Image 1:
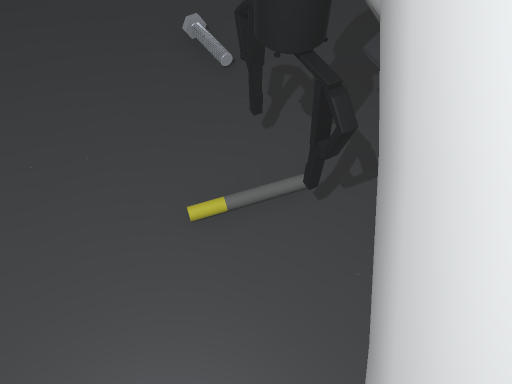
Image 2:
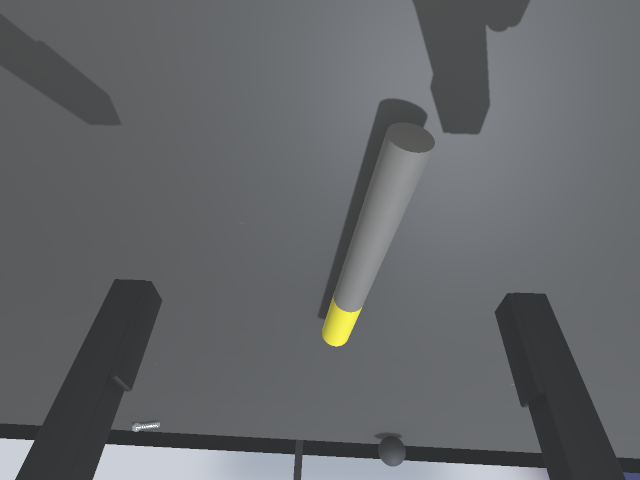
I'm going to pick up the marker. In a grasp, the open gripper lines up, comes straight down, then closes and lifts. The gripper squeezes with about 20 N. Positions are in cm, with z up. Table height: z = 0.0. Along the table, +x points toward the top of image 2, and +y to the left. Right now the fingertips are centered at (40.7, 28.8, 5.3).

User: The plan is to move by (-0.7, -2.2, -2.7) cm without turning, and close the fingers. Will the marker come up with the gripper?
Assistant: No.

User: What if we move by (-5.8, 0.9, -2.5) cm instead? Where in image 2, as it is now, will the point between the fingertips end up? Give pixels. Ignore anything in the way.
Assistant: (307, 316)

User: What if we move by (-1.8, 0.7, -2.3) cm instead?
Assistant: (309, 269)

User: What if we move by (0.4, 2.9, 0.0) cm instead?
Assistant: (230, 285)

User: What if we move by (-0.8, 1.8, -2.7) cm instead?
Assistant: (279, 243)

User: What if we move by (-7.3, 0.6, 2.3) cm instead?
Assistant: (307, 440)

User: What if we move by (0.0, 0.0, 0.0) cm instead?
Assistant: (326, 296)

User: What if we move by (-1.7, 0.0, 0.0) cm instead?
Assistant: (326, 324)

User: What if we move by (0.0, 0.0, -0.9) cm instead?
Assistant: (327, 271)
